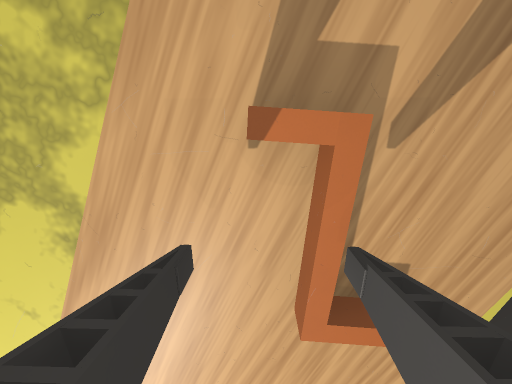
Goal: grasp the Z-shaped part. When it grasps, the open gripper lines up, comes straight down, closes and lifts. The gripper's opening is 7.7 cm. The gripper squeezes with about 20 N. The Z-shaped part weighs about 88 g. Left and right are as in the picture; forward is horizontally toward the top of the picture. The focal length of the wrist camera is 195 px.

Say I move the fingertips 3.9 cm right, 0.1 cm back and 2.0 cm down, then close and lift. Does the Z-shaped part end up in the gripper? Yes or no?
Yes

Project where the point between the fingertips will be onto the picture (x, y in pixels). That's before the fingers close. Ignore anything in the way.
(331, 240)
